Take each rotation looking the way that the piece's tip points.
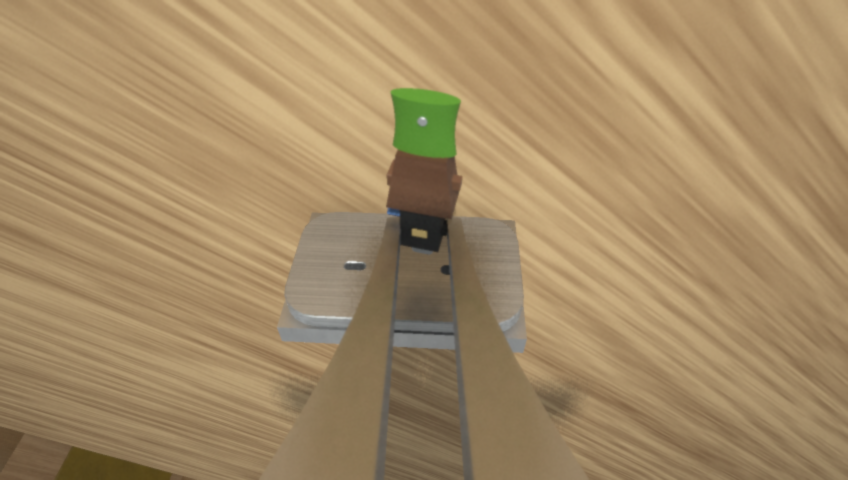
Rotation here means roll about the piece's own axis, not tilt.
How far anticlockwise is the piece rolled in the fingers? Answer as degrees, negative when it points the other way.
-14
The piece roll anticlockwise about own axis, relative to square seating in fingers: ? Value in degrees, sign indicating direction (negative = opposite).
-14
